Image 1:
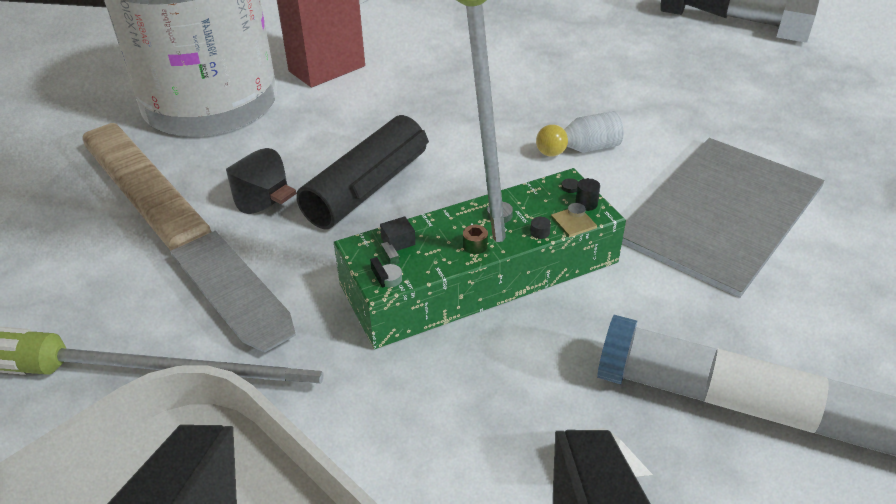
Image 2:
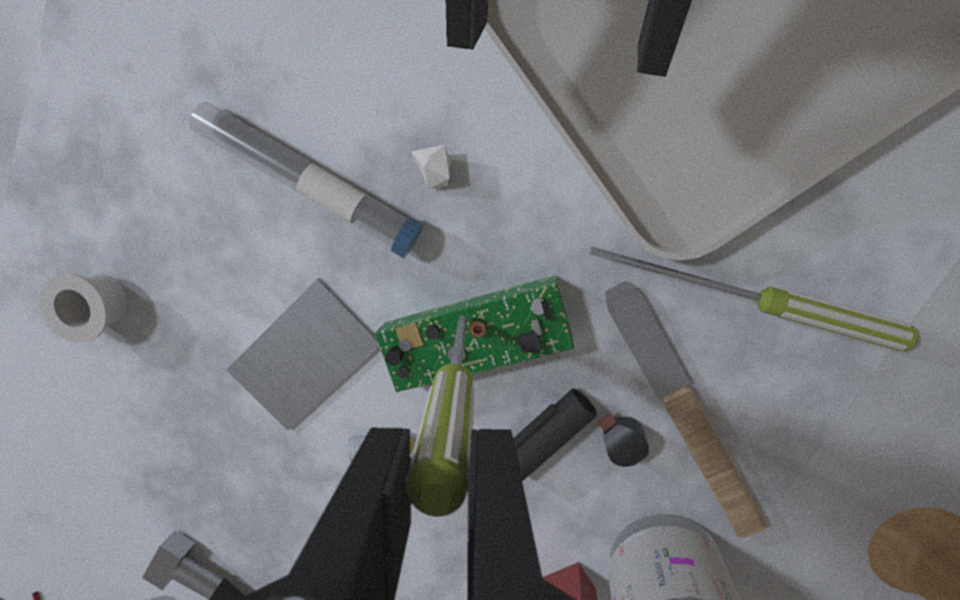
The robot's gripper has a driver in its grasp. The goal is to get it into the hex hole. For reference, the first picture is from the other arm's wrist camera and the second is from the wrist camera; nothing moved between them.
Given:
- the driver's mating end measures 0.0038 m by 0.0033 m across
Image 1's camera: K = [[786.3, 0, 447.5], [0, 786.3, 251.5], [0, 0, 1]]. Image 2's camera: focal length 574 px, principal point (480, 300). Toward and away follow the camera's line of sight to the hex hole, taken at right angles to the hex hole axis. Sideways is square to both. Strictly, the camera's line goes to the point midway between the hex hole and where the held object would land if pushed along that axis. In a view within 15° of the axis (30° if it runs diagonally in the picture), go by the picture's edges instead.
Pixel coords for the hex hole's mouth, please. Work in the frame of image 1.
(475, 231)
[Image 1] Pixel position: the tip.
(499, 238)
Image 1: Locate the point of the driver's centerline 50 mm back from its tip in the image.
(484, 96)
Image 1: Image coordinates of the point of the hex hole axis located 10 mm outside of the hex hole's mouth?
(475, 205)
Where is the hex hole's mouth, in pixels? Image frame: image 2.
(477, 329)
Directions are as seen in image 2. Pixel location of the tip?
(463, 320)
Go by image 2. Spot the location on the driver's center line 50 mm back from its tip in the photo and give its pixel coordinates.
(457, 353)
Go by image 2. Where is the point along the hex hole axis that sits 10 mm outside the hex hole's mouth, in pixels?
(474, 336)
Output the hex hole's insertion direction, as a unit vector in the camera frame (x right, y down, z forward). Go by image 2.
[0.12, -0.25, 0.96]
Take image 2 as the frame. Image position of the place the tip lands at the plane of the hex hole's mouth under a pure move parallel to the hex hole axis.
(463, 319)
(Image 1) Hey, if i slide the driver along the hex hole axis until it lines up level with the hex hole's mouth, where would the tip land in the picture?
(499, 239)
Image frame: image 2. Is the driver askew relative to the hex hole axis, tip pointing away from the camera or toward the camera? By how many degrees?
Away, 5 deg
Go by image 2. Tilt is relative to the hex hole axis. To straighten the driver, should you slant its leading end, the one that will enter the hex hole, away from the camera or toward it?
toward
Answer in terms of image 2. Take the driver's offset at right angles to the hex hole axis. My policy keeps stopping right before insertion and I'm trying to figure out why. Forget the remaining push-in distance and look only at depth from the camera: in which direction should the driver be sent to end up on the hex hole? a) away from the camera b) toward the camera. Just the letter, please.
a
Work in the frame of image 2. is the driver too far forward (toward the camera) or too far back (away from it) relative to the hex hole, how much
too far forward, 1 mm
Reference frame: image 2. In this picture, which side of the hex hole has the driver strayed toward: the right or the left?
It has strayed toward the left.
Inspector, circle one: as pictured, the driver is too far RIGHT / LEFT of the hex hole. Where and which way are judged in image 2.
Left
